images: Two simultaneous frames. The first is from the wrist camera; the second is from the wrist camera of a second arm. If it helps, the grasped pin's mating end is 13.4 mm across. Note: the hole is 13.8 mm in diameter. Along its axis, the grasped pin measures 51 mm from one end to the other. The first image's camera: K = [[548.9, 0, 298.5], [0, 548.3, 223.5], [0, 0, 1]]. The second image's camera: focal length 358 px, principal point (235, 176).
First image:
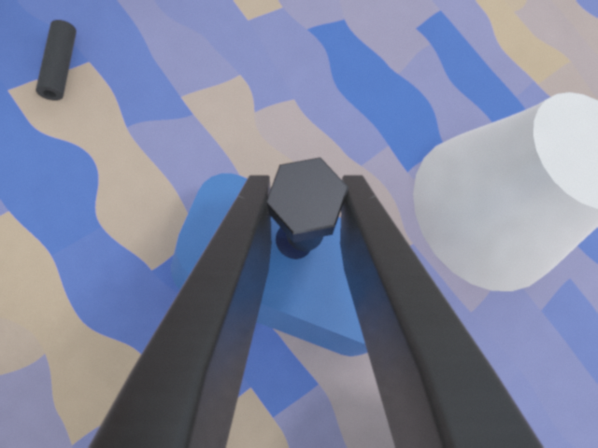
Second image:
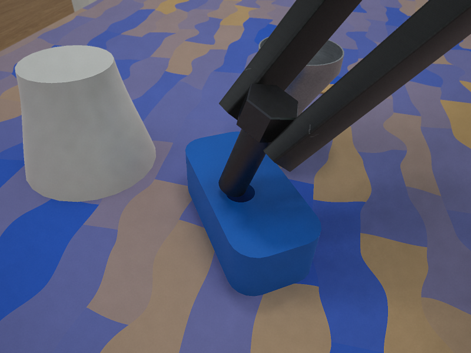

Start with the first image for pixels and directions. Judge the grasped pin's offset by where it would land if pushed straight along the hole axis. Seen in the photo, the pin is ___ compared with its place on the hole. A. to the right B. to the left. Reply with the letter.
A
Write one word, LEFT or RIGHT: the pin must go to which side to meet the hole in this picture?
LEFT
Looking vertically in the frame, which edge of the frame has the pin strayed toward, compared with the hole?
The top edge
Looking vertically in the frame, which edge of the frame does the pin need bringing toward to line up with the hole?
The bottom edge
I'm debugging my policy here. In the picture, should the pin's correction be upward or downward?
Downward
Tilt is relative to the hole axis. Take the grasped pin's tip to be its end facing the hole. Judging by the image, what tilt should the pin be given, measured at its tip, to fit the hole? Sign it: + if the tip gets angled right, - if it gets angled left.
-16°
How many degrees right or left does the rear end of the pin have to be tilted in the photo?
16° right.
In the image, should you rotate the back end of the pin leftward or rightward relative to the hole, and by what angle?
Rightward, 16°
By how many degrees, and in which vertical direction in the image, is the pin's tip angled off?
8° up
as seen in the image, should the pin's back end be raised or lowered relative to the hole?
it should be raised.
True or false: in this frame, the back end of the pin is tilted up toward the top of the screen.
False
